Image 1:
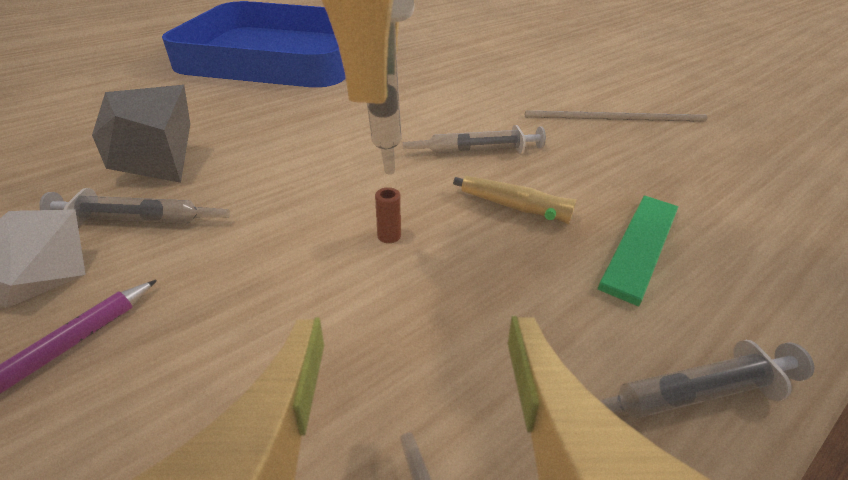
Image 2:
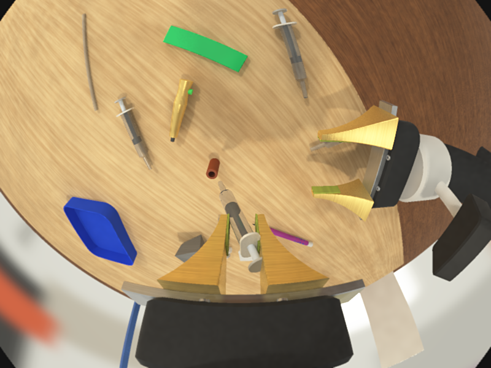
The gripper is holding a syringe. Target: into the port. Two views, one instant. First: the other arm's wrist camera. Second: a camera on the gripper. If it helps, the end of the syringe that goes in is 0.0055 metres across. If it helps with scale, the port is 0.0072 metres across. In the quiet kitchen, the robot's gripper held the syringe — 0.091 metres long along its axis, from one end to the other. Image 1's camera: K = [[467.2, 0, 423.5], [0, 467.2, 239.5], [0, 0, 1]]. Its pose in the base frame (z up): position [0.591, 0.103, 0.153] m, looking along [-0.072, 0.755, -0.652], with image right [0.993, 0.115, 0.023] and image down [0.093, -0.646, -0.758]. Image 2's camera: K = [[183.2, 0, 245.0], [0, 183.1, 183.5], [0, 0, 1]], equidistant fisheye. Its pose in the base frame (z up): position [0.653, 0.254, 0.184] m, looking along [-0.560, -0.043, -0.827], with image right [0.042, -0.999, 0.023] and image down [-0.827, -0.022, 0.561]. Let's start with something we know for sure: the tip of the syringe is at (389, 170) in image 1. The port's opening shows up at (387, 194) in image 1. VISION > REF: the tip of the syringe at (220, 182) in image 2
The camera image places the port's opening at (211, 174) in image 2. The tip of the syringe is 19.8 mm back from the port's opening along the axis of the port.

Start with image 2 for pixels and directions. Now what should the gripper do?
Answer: Swing the syringe's rear end 18.4° to the left and 5.4° further from the camera, pivoting on its leading end. Shift the syringe 10 mm to the left and 6 mm further from the camera. Then guide it straight in.
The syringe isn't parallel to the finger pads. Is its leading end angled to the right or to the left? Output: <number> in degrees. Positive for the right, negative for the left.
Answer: -19.4
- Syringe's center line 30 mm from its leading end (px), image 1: (384, 119)
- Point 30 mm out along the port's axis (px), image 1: (385, 136)
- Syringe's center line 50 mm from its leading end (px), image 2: (237, 219)
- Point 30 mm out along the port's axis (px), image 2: (207, 191)
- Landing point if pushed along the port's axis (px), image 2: (221, 171)
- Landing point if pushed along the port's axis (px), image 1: (390, 208)
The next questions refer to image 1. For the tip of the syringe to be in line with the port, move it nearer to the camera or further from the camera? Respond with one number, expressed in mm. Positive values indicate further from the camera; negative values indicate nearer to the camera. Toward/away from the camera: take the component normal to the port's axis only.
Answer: 11
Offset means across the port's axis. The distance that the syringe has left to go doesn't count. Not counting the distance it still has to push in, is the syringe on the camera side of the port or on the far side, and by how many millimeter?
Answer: On the camera side, 11 mm.
